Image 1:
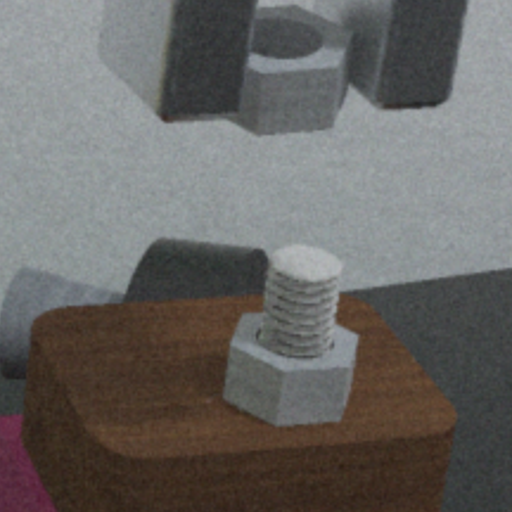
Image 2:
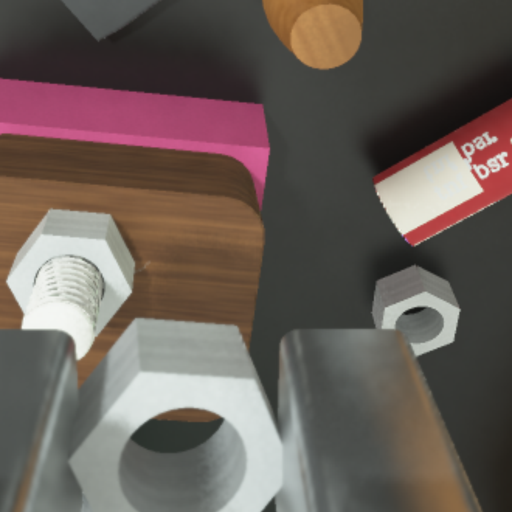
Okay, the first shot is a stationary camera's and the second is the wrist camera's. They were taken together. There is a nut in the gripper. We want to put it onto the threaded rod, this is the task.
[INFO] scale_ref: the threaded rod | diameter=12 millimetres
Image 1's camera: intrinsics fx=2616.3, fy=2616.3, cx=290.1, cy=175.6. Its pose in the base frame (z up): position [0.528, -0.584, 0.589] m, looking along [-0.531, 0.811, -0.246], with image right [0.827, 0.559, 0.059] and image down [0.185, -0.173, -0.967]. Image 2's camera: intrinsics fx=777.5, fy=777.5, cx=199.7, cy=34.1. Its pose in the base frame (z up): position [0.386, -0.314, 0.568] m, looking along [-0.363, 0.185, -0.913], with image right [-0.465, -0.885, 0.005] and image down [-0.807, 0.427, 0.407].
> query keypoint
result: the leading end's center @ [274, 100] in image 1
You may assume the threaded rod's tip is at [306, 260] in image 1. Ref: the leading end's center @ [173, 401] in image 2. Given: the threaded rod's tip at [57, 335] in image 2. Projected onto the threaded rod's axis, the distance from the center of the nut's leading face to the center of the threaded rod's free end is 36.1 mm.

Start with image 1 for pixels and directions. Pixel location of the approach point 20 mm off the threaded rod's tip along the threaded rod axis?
[323, 145]
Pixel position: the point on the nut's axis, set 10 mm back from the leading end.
[279, 39]
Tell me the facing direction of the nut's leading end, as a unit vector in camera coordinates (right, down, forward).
[-0.07, 0.86, 0.51]
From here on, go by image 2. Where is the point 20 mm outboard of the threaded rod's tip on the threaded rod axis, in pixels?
[34, 425]
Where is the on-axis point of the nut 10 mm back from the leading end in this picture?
[183, 465]
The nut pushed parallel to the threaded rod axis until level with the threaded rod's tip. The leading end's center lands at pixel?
[175, 240]
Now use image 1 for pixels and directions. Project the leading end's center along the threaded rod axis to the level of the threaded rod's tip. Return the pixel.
[244, 321]
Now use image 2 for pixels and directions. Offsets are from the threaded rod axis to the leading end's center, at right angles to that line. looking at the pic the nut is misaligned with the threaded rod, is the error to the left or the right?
to the right
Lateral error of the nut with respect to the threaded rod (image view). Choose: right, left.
Right
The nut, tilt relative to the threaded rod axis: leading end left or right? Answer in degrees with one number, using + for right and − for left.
-5
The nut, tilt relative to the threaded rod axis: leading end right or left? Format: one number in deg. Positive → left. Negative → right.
5
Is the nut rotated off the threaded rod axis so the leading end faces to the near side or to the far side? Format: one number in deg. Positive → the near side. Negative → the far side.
-5
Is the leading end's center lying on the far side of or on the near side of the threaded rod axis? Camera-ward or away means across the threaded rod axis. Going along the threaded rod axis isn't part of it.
near side
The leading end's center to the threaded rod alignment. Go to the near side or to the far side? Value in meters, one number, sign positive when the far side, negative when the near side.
0.0190
